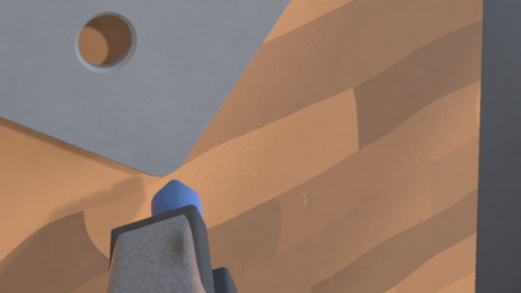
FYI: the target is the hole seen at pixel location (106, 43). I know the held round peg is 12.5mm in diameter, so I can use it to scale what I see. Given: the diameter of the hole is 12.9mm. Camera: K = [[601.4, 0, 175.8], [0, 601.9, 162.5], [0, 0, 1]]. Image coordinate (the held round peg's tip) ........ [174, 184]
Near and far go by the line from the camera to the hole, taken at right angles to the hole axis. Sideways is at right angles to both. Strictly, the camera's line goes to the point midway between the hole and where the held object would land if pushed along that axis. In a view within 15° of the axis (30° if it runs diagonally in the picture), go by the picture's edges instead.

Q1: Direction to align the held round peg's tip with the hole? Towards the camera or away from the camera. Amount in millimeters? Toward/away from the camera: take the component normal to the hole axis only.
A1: Towards, 40.3 mm
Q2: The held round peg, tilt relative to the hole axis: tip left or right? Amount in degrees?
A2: Right, 18.9 degrees
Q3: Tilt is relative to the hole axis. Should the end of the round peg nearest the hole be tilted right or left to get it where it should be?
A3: left
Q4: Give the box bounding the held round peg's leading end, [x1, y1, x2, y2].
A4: [167, 179, 181, 189]
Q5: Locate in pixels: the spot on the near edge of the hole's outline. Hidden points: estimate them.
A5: [91, 21]
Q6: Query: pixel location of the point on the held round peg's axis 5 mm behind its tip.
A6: [175, 197]
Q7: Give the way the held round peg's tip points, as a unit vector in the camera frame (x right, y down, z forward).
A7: [-0.05, -0.62, 0.78]
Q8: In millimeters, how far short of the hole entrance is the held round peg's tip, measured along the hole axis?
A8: 7.1 mm
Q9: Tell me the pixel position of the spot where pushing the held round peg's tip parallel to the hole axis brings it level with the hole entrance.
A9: [165, 170]
